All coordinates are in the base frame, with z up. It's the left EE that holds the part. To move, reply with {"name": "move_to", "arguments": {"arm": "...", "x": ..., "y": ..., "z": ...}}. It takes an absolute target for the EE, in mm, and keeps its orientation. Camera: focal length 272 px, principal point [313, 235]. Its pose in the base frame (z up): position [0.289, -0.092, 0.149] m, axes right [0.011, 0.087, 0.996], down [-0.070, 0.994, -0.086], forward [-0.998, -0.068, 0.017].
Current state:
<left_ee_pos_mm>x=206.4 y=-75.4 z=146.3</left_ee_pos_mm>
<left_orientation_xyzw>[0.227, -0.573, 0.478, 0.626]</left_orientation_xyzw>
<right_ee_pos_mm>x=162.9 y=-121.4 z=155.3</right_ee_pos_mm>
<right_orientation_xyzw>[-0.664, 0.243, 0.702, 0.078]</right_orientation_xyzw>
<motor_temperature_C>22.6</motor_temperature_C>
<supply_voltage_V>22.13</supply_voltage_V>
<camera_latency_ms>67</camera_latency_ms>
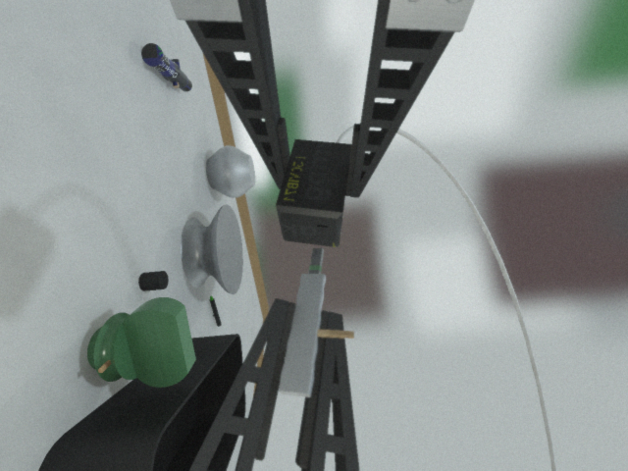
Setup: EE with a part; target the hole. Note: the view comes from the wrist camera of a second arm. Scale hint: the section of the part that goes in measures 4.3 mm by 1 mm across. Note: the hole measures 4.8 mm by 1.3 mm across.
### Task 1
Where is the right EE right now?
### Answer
x=162.9 y=-121.4 z=155.3
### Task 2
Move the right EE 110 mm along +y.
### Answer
{"name": "move_to", "arguments": {"arm": "right", "x": 162.9, "y": -11.4, "z": 155.3}}
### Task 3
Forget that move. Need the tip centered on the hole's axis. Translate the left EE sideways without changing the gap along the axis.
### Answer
{"name": "move_to", "arguments": {"arm": "left", "x": 205.1, "y": -74.7, "z": 146.3}}
